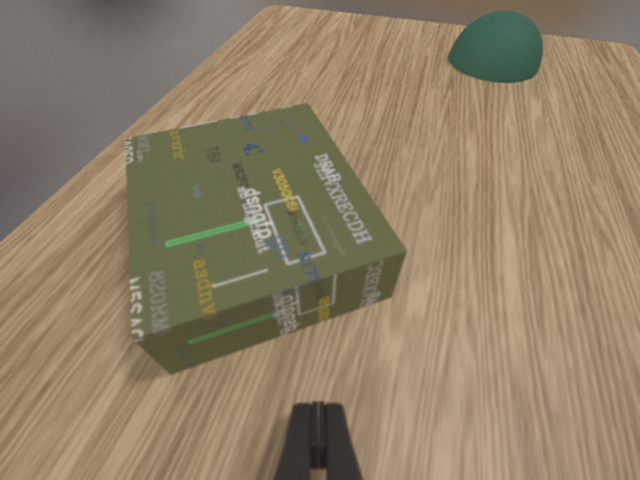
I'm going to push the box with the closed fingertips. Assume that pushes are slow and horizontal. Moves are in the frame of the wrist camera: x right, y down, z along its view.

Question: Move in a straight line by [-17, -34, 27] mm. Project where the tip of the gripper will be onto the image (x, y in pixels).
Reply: [275, 287]

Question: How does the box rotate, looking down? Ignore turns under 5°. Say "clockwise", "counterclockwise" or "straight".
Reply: straight

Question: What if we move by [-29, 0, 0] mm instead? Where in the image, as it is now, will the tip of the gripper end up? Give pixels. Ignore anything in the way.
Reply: [224, 411]

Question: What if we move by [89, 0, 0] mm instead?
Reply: [606, 411]
